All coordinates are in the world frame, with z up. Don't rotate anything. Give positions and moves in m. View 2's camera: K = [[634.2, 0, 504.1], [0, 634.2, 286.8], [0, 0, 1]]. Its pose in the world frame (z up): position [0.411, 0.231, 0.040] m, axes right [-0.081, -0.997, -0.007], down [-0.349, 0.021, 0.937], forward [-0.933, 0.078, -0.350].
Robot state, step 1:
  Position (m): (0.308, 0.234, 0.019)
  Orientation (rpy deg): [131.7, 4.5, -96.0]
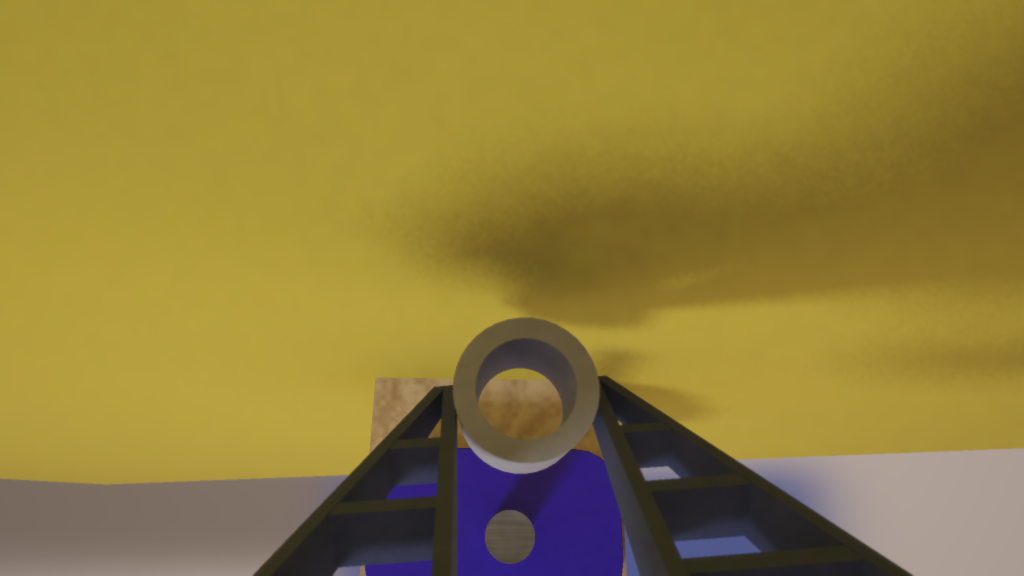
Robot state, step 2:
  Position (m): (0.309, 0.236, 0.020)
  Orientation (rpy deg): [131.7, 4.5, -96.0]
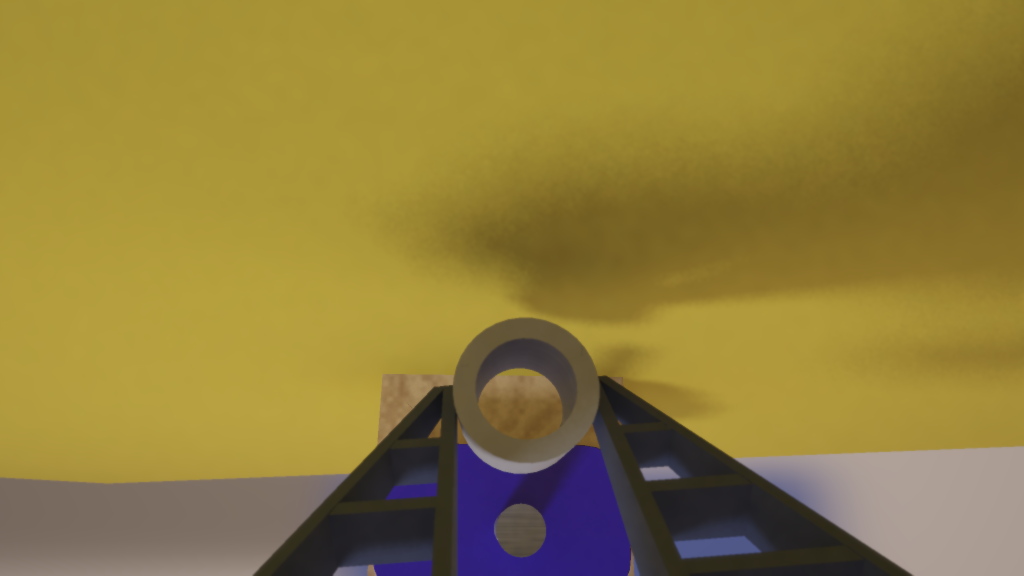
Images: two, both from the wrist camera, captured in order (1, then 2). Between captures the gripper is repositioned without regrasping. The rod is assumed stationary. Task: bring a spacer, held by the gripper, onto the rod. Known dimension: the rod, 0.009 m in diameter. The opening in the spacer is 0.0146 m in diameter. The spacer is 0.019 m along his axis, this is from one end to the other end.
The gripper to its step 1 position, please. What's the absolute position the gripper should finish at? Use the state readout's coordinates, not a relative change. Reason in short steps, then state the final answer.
Now at (0.309, 0.236, 0.020)
Move by (-0.001, -0.002, -0.001)
x: 0.309 - 0.001 = 0.308
y: 0.236 - 0.002 = 0.234
z: 0.020 - 0.001 = 0.019
Answer: (0.308, 0.234, 0.019)
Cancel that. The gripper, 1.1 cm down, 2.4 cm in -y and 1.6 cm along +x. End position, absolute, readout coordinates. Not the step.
(0.325, 0.212, 0.009)
